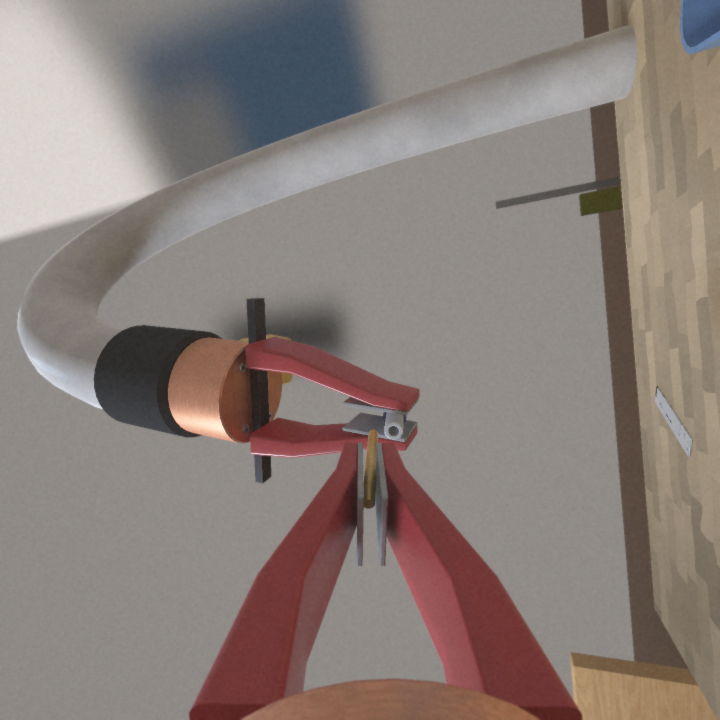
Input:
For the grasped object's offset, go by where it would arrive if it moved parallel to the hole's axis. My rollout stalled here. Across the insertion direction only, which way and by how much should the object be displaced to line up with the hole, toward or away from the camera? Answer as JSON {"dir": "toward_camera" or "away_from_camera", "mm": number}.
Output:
{"dir": "away_from_camera", "mm": 1.5}

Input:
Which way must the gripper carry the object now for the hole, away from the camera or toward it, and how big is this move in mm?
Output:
Away from the camera, 1.5 mm.

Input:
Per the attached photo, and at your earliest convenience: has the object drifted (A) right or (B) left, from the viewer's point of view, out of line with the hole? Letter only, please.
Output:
B

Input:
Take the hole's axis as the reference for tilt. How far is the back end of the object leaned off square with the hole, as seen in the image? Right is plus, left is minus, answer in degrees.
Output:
3°
